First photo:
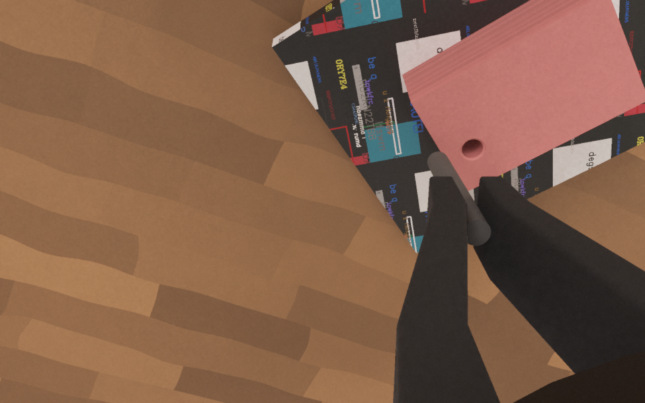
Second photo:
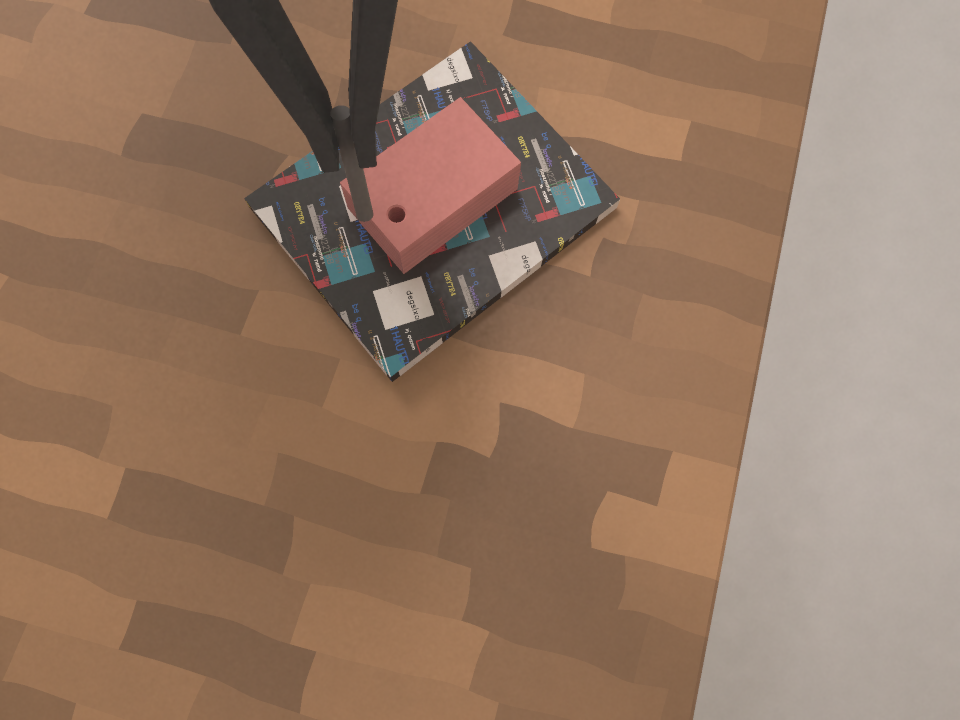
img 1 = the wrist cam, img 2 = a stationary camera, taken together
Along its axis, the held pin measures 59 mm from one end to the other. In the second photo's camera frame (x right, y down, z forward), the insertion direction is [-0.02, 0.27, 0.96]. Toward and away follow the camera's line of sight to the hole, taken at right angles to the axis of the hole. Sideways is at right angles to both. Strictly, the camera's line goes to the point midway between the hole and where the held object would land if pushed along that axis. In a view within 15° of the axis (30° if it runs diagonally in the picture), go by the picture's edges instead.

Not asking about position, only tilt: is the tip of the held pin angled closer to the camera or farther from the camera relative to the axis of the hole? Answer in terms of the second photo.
closer
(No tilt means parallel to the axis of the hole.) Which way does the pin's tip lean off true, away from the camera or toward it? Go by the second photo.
Toward
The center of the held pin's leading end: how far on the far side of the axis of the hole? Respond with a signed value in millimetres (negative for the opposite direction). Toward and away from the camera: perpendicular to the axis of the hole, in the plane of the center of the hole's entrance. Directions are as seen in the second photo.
-0.1
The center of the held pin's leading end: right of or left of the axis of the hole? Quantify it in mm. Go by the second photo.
13.1 mm left
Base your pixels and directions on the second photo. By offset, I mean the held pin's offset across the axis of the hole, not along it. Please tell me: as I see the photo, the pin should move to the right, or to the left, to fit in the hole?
To the right
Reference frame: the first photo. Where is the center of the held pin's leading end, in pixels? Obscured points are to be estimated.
(437, 161)
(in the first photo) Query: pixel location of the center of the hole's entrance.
(472, 149)
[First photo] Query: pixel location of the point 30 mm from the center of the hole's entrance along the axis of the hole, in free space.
(493, 196)
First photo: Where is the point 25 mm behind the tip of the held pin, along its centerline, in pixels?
(451, 186)
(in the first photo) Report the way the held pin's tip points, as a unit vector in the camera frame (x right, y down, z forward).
[0.00, -0.36, 0.93]
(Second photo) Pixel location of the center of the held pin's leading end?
(365, 214)
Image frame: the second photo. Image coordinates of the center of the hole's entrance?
(396, 214)
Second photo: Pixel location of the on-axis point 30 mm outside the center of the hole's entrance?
(390, 180)
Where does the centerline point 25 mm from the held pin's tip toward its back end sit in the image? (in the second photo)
(355, 175)
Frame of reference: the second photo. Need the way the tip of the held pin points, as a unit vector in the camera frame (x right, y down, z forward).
[0.03, 0.46, 0.89]
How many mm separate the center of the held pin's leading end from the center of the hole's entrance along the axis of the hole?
5.5 mm
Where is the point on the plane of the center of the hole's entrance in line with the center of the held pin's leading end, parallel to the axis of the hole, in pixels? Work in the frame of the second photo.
(366, 220)
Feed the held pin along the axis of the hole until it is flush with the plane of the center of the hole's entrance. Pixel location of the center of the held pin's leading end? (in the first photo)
(435, 153)
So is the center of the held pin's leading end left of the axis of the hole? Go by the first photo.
yes
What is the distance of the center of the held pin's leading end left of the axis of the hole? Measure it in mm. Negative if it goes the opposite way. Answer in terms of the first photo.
12.4
